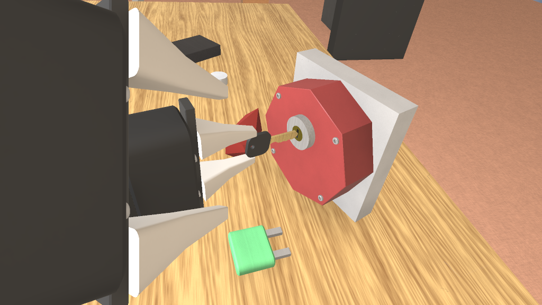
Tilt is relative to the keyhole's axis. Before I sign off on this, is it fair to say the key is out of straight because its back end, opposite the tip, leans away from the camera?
No
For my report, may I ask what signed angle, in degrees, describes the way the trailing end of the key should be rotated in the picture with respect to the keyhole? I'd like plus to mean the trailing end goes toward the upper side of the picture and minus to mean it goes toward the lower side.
-4.1°
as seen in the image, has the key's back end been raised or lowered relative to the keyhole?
it's been raised.
